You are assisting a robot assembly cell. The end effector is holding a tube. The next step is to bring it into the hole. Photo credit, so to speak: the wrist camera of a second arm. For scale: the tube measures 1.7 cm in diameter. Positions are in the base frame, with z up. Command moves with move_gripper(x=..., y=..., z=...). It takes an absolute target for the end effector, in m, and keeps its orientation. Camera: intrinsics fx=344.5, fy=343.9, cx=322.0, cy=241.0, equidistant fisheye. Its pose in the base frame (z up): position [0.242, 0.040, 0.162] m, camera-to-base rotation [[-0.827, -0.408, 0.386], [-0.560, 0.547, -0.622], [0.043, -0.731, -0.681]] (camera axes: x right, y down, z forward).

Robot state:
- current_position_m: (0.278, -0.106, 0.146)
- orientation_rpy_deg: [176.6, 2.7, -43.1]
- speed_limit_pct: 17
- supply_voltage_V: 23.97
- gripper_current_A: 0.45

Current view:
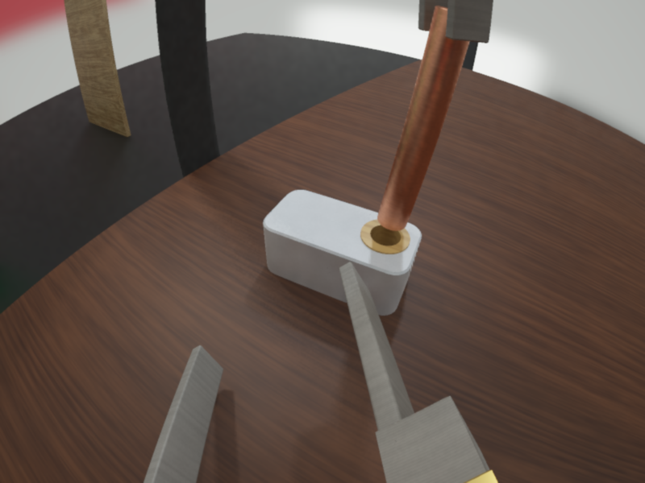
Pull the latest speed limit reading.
17%

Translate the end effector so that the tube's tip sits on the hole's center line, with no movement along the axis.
move_gripper(x=0.278, y=-0.100, z=0.146)

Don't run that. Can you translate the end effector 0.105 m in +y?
move_gripper(x=0.278, y=-0.001, z=0.146)
